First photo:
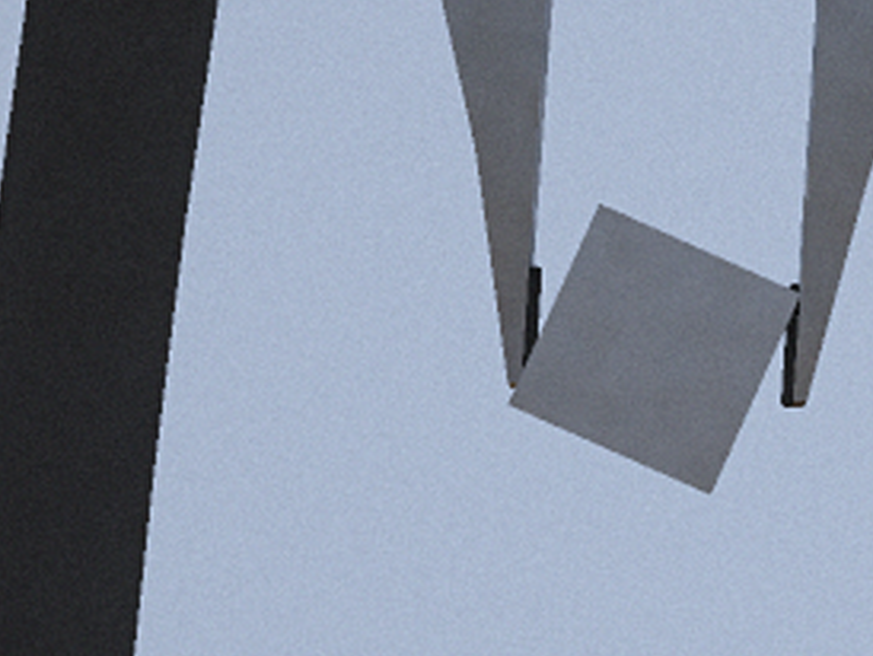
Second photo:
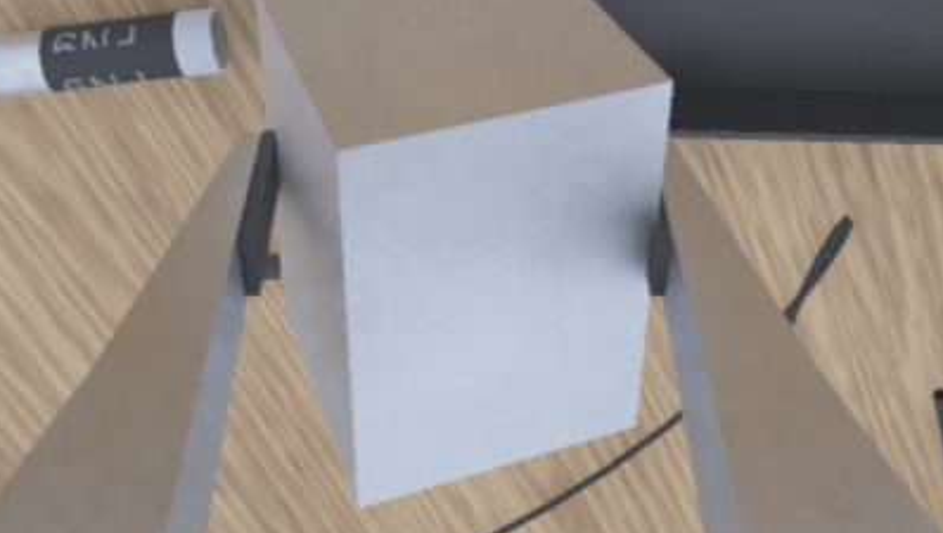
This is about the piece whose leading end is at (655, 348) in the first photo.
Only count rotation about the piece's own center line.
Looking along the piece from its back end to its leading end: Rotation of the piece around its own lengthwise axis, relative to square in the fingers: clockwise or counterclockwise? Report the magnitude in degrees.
Counterclockwise, 20°
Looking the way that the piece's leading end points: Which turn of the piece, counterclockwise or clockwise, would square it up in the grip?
Clockwise
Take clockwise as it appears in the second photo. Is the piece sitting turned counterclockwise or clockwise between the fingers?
Counterclockwise
